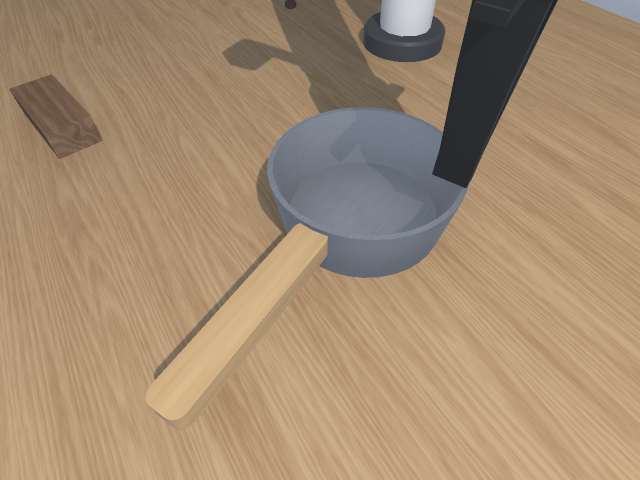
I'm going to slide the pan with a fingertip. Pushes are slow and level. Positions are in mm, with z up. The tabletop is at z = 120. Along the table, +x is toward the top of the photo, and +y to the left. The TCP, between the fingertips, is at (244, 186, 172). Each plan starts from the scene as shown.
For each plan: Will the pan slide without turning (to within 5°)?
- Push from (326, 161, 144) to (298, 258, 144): No.
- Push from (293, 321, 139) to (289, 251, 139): No.
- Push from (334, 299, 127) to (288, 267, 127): Yes.
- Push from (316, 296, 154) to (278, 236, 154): No.
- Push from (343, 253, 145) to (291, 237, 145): No.
